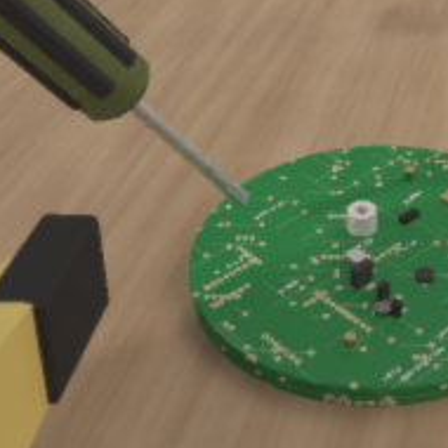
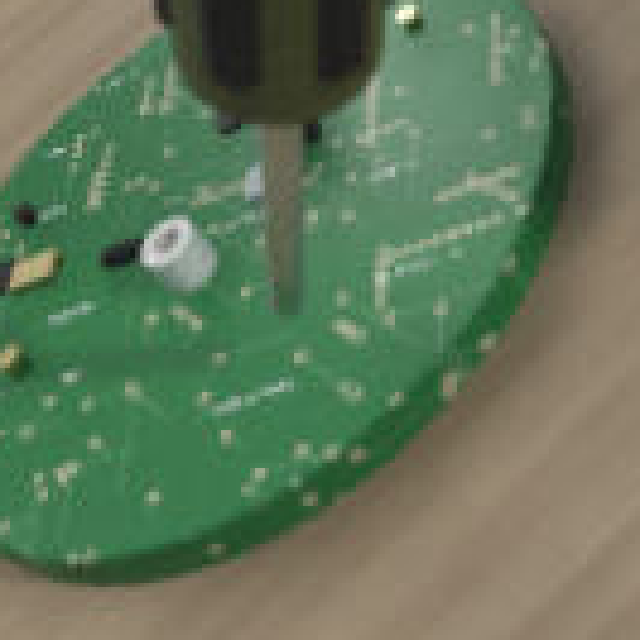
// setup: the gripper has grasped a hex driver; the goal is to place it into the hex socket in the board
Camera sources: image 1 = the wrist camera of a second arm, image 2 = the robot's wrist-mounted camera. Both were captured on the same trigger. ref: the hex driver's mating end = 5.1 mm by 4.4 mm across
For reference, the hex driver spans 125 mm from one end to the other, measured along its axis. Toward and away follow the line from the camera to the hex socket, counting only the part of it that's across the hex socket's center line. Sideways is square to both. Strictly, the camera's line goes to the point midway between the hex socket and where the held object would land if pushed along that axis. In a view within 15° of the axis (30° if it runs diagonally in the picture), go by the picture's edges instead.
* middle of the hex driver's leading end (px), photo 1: [244, 200]
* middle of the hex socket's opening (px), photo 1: [361, 209]
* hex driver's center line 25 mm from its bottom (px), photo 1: [194, 156]
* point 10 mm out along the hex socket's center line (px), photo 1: [361, 184]
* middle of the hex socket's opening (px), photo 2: [165, 241]
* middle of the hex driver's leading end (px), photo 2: [286, 304]
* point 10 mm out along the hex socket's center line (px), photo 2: [128, 201]
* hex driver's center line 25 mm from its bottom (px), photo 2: [283, 205]
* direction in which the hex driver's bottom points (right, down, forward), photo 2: [0.00, 0.66, 0.75]
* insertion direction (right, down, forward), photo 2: [0.52, 0.70, 0.49]
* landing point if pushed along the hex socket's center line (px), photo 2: [303, 323]
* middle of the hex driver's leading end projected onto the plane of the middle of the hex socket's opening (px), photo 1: [245, 211]

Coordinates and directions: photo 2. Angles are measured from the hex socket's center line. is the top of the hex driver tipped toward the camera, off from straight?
yes

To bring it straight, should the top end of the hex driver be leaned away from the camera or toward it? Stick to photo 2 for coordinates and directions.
Lean it 30 degrees away from the camera.

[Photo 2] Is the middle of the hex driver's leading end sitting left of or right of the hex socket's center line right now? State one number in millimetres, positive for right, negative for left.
6

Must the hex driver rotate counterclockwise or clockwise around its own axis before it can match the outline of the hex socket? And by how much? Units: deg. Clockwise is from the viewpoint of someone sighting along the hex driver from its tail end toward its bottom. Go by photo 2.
Hard to tell from this view: probably between 28° clockwise and 8° counterclockwise. I'd look again from closer, or from another side.

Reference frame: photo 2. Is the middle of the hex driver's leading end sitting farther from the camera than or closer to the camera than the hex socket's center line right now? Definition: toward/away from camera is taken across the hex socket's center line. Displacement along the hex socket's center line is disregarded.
closer

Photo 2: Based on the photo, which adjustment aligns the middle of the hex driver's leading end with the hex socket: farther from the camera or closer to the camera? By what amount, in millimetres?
37 mm farther

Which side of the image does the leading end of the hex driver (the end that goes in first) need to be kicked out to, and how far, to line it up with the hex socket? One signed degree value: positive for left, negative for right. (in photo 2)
-18°
